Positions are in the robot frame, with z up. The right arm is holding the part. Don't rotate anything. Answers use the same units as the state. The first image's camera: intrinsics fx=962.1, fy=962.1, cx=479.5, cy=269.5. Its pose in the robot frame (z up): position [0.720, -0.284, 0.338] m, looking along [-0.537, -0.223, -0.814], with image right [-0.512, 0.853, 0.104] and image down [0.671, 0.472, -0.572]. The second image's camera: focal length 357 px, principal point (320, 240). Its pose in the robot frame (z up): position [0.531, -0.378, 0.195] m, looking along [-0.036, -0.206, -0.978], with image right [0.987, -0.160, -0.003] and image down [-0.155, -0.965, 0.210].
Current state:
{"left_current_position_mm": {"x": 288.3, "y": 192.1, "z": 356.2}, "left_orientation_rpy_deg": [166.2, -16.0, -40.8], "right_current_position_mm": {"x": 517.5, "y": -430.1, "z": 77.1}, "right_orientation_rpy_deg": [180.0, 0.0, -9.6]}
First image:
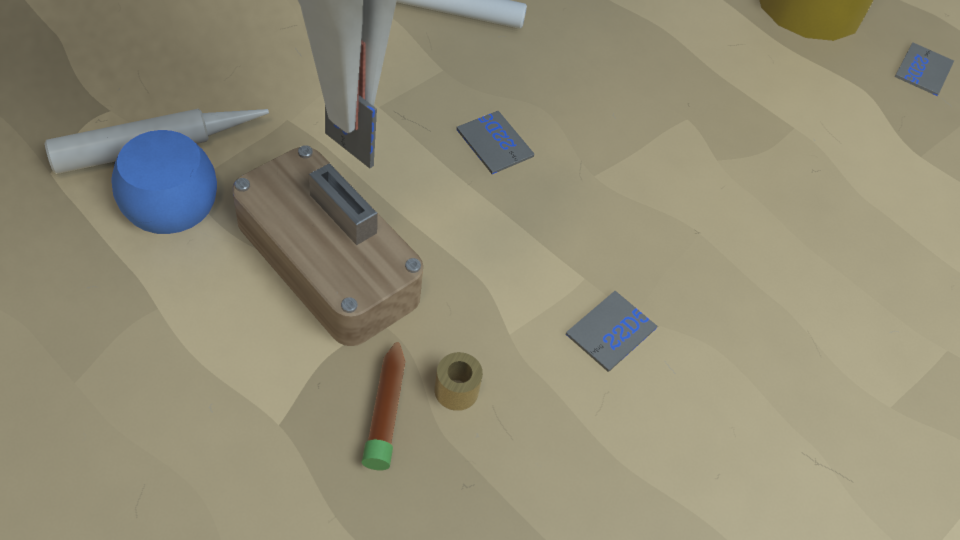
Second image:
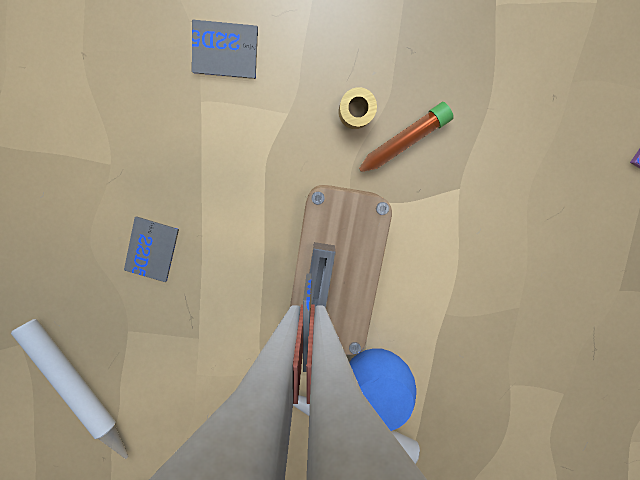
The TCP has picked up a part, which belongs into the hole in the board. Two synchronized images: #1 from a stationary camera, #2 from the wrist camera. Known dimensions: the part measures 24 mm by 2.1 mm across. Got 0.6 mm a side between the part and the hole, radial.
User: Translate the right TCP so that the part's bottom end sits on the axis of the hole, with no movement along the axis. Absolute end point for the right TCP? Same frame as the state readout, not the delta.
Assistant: {"x": 521.4, "y": -430.6, "z": 77.1}
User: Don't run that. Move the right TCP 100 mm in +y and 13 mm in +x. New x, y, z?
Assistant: {"x": 530.5, "y": -330.1, "z": 77.1}
